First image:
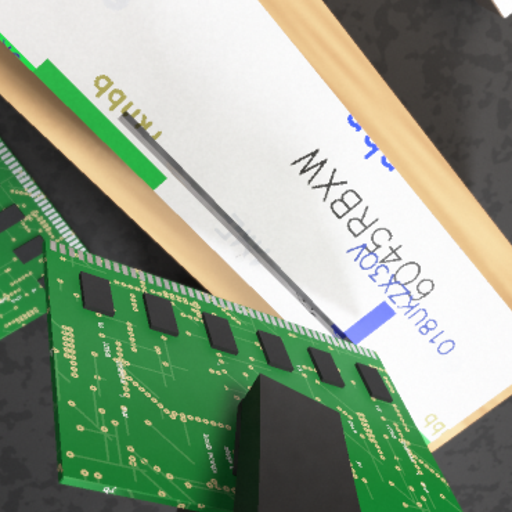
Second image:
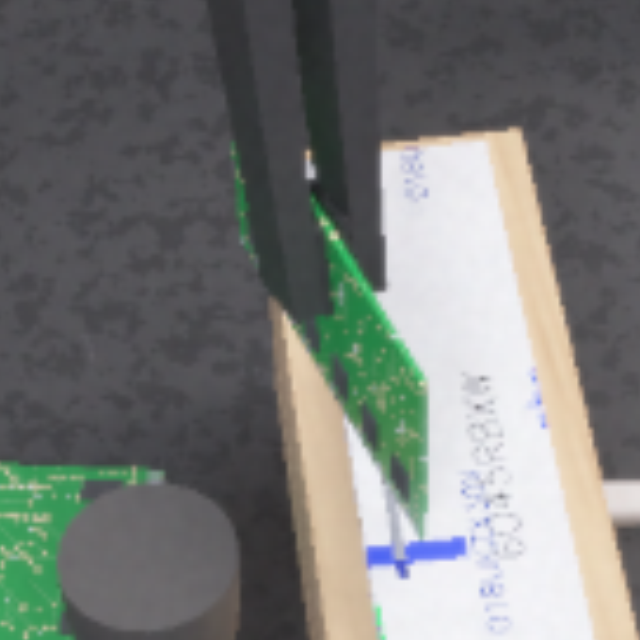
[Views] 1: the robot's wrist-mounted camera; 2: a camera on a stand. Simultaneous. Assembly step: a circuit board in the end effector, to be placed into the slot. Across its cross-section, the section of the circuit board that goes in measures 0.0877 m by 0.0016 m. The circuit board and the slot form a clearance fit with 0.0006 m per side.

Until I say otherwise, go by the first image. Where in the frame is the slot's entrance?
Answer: (252, 247)
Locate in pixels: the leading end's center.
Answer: (226, 302)
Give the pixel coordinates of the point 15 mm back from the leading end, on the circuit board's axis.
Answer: (240, 343)
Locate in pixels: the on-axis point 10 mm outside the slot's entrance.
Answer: (258, 266)
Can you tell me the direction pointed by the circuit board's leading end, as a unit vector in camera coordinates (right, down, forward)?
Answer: [-0.25, -0.57, 0.78]
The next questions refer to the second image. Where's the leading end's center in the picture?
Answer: (330, 384)
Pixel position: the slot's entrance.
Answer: (377, 419)
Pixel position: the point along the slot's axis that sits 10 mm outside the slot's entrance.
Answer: (376, 391)
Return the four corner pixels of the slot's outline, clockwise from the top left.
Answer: (349, 278), (360, 277), (409, 574), (397, 575)
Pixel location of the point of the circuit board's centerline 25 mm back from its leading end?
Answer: (327, 325)
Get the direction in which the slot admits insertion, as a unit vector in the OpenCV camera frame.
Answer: [0.03, 0.73, 0.68]
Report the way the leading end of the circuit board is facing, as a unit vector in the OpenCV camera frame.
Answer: [0.02, 0.62, 0.79]
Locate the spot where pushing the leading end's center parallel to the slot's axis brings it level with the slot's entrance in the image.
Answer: (332, 424)
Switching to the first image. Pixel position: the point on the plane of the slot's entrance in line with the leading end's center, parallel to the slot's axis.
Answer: (220, 274)
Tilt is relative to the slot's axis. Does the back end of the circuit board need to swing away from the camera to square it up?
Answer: No
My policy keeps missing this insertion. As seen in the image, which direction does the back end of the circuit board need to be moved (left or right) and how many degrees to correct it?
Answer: Left, 4 degrees
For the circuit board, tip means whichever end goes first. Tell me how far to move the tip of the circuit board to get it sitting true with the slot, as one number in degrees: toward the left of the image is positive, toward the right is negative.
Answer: -4°
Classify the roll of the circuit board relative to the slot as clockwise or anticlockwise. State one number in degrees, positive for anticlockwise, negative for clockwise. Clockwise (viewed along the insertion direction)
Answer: +20
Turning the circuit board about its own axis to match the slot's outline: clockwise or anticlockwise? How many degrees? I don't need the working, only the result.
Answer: 20° clockwise
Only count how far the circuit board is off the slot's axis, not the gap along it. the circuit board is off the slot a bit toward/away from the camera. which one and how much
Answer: away, 5 mm
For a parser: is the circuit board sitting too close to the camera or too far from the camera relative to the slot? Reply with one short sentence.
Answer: It is too far from the camera.
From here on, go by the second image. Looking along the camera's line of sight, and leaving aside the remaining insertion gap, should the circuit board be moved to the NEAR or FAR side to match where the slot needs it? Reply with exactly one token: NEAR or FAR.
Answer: FAR
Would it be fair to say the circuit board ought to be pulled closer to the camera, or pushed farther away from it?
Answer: pushed
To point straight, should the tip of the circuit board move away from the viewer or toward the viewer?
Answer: toward
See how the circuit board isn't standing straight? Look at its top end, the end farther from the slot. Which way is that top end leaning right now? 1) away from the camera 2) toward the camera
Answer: 2
